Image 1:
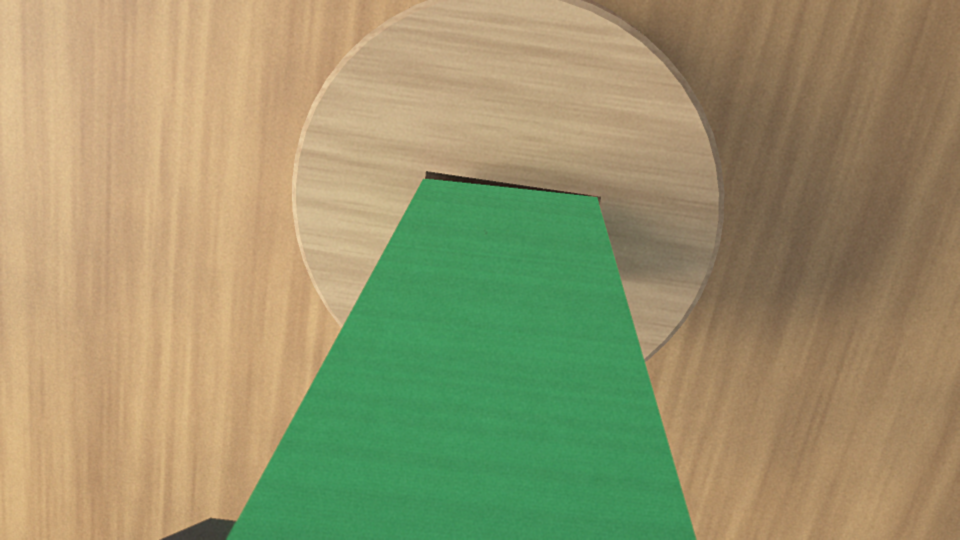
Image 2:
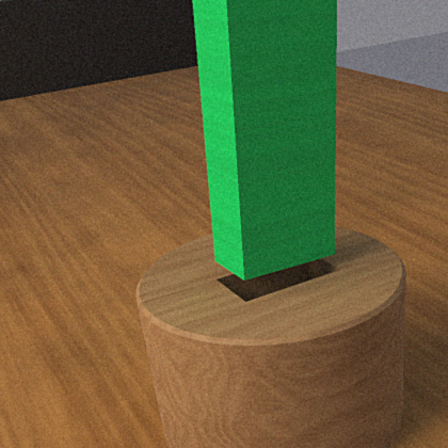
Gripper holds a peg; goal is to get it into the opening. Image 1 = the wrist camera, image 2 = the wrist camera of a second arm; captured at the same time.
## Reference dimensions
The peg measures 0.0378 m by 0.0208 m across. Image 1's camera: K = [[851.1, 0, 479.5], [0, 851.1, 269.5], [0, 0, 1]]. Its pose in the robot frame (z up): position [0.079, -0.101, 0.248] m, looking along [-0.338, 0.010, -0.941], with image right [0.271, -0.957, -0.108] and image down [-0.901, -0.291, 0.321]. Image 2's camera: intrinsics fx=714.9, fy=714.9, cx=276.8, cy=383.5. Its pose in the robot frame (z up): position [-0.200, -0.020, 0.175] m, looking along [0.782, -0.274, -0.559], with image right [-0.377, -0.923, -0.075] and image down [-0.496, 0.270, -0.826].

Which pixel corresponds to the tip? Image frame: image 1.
(504, 233)

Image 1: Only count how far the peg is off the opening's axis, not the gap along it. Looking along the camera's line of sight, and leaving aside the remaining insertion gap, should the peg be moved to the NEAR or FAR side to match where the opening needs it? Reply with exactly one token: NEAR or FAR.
FAR

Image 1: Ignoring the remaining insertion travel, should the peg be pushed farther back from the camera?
Yes.

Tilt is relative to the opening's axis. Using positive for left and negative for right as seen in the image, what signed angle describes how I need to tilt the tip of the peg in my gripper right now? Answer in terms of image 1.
-2.8°

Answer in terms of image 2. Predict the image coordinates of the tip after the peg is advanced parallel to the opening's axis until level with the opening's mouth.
(276, 273)

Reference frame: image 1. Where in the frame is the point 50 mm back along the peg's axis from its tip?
(495, 320)

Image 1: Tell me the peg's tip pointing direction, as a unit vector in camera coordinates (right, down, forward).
[0.06, -0.33, 0.94]

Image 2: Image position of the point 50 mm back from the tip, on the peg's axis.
(269, 112)

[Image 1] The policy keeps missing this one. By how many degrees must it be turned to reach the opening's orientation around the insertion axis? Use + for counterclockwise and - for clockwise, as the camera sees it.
-1.7°

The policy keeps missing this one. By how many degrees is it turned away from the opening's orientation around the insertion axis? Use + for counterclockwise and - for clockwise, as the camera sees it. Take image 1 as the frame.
1.7°

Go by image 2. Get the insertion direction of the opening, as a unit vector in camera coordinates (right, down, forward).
[0.07, 0.83, 0.56]

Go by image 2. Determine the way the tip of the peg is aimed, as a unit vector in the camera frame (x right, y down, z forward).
[0.03, 0.84, 0.54]

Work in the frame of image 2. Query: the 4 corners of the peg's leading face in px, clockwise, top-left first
(215, 261), (302, 237), (334, 254), (244, 280)

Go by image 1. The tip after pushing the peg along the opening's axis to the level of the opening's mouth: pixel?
(506, 226)

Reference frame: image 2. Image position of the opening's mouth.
(278, 274)

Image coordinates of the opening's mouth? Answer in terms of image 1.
(506, 231)

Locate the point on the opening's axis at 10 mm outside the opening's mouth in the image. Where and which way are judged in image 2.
(276, 248)

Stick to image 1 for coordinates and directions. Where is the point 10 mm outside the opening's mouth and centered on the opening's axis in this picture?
(502, 244)

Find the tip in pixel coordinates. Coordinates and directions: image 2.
(275, 257)

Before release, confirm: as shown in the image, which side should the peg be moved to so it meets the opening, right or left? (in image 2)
Right

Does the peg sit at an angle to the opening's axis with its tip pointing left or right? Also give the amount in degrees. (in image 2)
left, 2.4 deg
